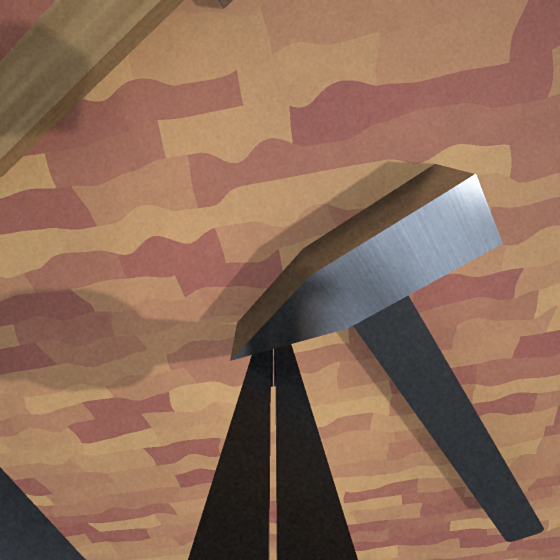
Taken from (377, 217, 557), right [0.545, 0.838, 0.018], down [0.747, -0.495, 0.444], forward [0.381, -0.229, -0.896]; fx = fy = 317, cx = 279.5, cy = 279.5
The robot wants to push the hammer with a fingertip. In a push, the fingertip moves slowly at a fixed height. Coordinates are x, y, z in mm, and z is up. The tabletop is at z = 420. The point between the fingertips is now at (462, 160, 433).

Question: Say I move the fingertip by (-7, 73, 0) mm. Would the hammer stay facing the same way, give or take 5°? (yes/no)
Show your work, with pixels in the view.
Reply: The push goes from (273, 353) to (404, 267).
In the view, it goes mostly right.
The center of mass is at (377, 290).
The push's line passes through the center of mass.
Pushing right, through the center of mass, slides it with almost no turn.
Answer: yes

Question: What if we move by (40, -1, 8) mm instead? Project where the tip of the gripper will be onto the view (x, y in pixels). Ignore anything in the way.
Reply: (313, 415)
